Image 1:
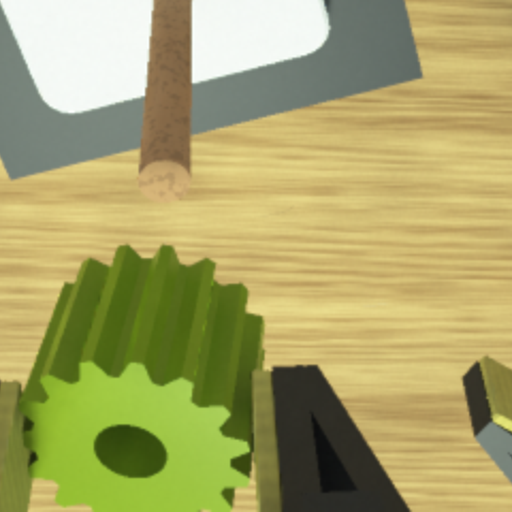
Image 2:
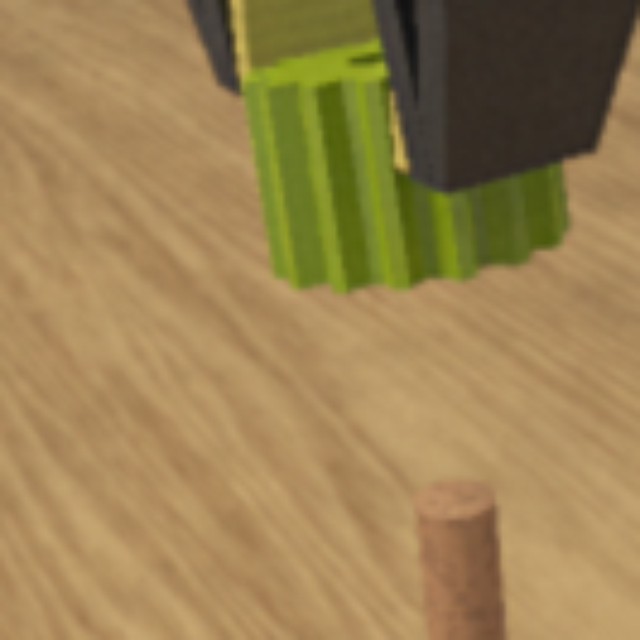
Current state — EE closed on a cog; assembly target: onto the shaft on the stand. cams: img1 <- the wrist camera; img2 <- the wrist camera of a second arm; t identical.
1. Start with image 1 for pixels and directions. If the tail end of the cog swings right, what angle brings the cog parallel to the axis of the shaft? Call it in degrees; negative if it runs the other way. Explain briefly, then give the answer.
Leading end at (160, 327)
10 mm back along its center line: (142, 403)
If it were straight, that would be at (157, 404)
The difference has a component of 15.1 px left
At about 9.75 px/mm, that's 15.1 / 9.75 = 1.5 mm
Its tail end leans asin(1.5 / 10) = 9° that way, so its leading end points right
Answer: 9
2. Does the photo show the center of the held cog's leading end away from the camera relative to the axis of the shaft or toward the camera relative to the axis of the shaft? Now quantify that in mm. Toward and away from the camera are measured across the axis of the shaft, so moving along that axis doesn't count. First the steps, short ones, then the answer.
Image 1: leading end at (160, 327), shaft at (164, 181)
Image 2: leading end at (421, 249), shaft at (454, 498)
Let g be the gap along the axis, d the offset away from image 1's camera, and s the offset to the right in image 1
s ≈ 0.3 mm
In image 1 it looks 15.6 mm out along the axis: 0.64 g + 0.77 d = 15.6
In image 2 it looks 19.7 mm out along the axis: 0.87 g - 0.2 d - 0.45 s = 19.7
Solving: g = 23.1 mm, d = 1.1 mm
Answer: Away, 1.1 mm
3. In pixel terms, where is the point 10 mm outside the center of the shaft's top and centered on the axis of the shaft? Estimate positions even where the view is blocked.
(161, 235)
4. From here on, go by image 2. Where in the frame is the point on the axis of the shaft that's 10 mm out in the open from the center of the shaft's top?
(445, 392)
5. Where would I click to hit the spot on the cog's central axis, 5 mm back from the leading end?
(412, 188)
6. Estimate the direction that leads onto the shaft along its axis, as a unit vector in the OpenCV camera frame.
[0.04, 0.87, 0.49]
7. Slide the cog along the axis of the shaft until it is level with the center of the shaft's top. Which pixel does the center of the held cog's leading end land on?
(443, 504)
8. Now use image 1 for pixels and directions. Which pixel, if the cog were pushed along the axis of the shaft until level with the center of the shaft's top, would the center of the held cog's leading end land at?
(166, 189)
